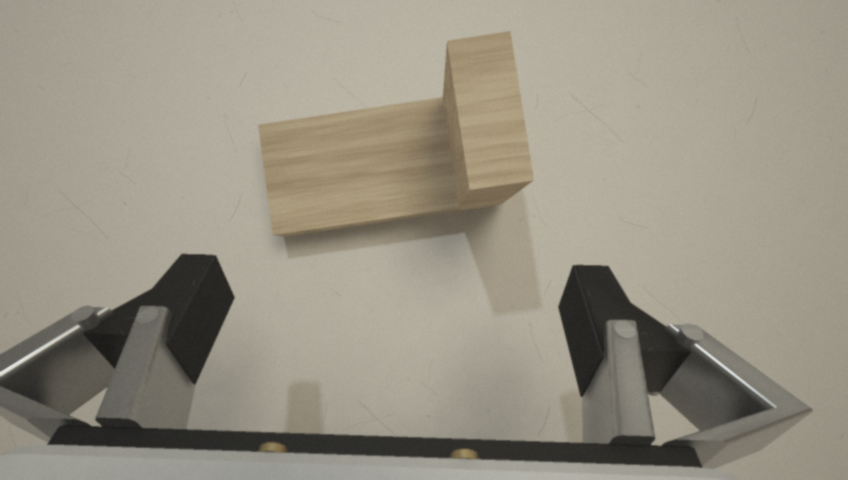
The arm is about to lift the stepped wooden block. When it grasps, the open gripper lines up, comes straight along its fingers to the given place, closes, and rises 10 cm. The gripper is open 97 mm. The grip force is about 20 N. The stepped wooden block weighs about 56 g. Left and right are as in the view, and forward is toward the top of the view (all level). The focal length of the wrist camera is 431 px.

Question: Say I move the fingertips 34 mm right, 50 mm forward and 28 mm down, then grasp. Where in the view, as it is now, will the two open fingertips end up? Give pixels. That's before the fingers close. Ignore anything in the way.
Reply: [359, 134] and [633, 140]

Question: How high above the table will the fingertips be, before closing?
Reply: 32 mm

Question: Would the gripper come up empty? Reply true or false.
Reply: false

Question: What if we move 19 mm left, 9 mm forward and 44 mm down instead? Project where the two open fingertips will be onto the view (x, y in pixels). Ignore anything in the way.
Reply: [232, 250] and [480, 256]

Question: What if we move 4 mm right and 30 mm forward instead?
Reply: [243, 174] and [579, 182]

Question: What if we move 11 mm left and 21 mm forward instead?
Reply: [189, 203] and [525, 211]

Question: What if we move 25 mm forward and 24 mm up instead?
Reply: [180, 173] and [595, 184]

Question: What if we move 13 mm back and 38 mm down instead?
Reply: [273, 307] and [533, 315]
